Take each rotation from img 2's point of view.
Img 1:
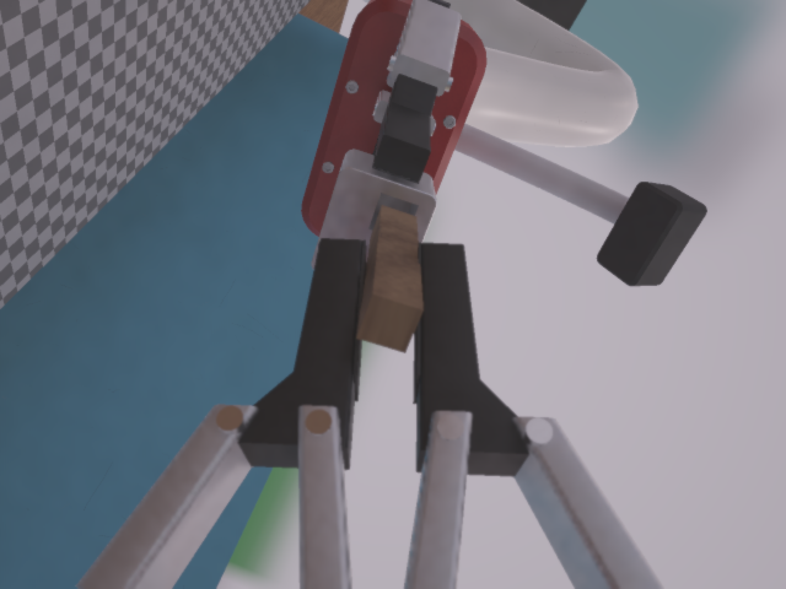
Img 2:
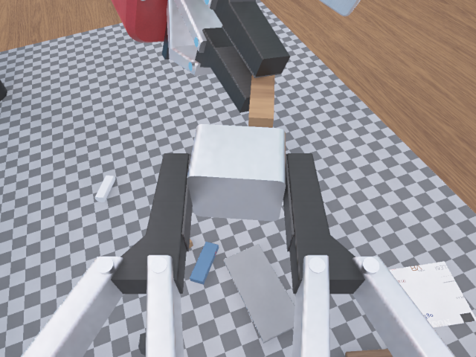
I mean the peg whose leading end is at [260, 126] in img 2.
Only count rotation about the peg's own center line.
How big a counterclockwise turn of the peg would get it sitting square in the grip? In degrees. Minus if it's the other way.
-17
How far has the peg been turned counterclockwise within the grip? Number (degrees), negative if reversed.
17
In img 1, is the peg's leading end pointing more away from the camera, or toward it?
Away
